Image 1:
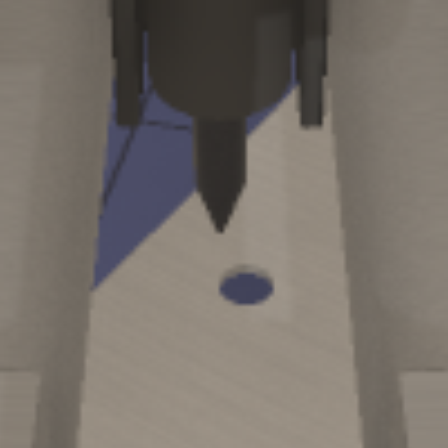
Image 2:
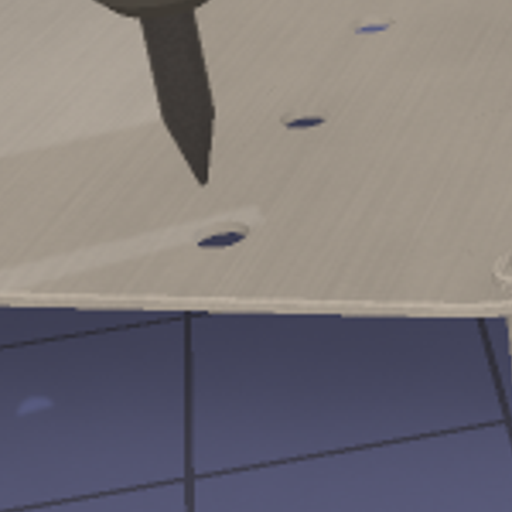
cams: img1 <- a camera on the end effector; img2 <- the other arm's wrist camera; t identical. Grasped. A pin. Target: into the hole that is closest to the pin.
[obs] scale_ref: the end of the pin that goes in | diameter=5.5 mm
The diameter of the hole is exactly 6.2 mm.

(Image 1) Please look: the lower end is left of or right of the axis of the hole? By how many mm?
Left, 2.9 mm
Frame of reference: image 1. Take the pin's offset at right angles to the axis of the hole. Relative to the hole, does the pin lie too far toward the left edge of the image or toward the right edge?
It lies too far toward the left edge.
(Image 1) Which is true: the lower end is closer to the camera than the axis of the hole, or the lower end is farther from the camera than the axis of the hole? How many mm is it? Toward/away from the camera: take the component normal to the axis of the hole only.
Farther, 1.2 mm
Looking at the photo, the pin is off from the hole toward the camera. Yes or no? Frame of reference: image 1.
No
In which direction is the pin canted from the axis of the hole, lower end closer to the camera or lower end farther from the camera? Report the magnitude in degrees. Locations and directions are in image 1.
Closer, 1°
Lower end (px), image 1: (220, 231)
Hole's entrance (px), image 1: (246, 284)
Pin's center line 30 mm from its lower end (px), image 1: (220, 20)
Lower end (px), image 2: (203, 183)
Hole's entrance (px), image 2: (220, 234)
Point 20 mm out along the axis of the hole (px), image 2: (188, 68)
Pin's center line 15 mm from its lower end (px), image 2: (175, 55)
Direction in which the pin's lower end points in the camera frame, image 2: [0.06, 0.88, 0.48]
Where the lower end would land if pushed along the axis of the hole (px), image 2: (216, 248)
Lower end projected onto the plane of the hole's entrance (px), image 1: (220, 277)
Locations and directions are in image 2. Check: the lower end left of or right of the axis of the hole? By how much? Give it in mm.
Left, 0.8 mm
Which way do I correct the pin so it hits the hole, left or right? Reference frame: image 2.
right
